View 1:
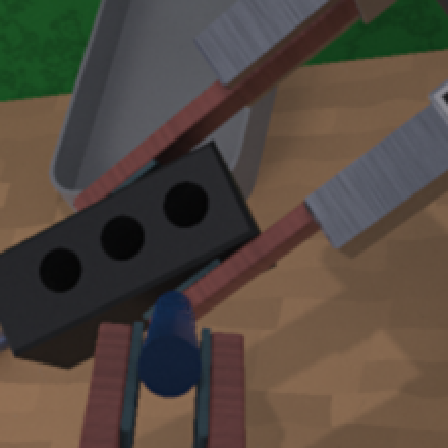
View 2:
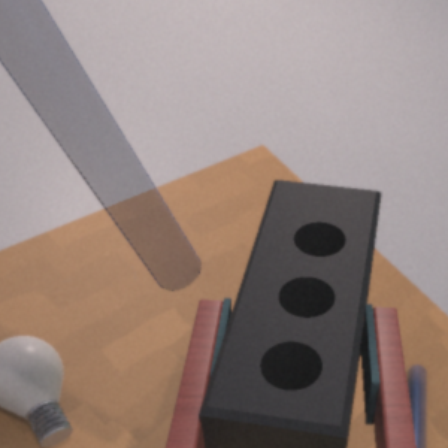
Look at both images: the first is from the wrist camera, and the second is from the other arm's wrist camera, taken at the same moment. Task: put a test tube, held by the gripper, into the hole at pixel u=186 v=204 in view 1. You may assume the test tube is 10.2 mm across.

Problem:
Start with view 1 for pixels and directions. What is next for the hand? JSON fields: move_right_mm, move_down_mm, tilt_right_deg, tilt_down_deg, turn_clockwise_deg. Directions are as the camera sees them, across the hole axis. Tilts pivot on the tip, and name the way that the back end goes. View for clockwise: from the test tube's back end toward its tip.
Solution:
{"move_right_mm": 1.5, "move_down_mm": -29.7, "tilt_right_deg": -12, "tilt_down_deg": -13, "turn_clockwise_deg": 0}
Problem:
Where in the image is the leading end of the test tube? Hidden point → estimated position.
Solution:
(173, 310)
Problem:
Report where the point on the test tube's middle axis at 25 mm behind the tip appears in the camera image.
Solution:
(173, 321)
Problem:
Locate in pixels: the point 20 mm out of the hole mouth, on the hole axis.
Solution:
(169, 184)
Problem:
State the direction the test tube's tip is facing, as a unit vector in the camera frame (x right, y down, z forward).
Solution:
[-0.02, -0.21, 0.98]
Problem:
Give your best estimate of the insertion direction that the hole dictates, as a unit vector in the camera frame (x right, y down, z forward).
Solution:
[0.19, 0.03, 0.98]
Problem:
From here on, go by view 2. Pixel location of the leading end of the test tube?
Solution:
(180, 274)
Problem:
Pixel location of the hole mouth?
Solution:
(291, 365)
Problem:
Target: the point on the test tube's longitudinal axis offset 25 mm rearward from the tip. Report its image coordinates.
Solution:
(121, 184)
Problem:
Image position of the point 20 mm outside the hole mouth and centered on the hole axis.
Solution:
(291, 296)
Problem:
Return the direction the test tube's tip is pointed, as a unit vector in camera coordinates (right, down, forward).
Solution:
[0.30, 0.59, 0.74]
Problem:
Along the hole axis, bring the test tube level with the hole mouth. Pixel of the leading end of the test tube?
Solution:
(185, 299)
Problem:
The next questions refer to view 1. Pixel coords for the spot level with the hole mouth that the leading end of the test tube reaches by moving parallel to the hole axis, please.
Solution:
(180, 314)
